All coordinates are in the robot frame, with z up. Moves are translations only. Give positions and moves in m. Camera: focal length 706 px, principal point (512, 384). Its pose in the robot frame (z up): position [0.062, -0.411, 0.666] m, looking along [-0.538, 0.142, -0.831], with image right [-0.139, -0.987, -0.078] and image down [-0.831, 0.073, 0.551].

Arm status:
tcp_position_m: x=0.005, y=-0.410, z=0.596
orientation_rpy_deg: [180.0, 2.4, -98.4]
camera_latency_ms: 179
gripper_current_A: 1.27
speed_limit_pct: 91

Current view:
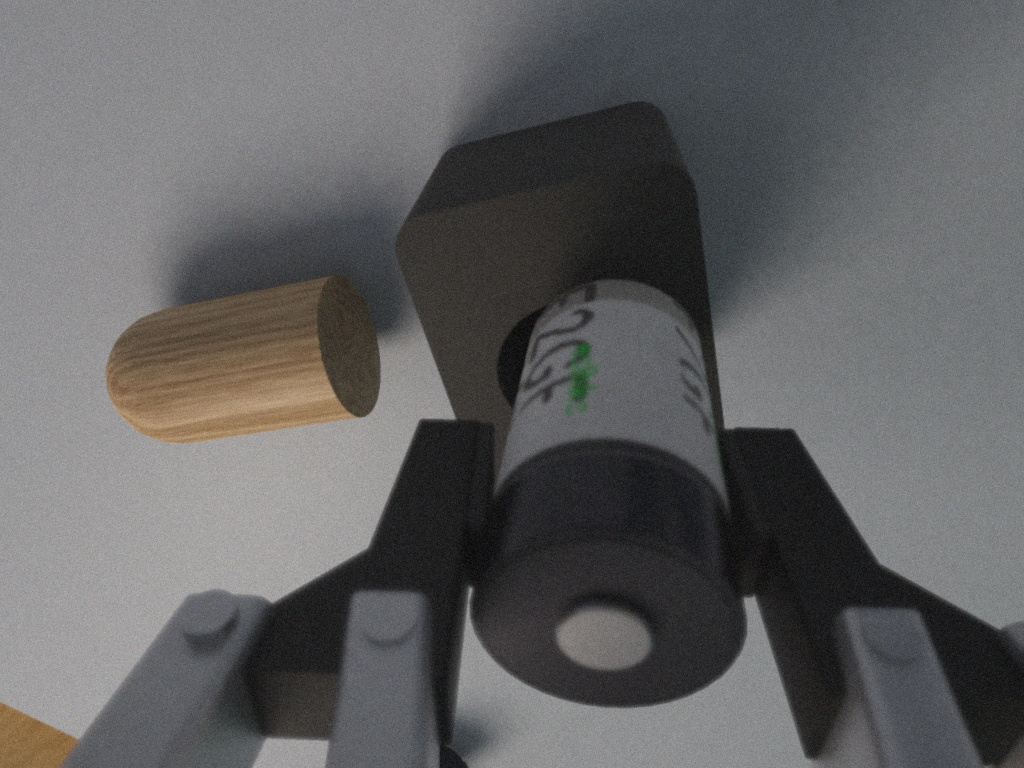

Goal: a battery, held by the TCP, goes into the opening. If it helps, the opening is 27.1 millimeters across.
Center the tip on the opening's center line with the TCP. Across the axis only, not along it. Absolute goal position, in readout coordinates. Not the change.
x=-0.002, y=-0.404, z=0.596
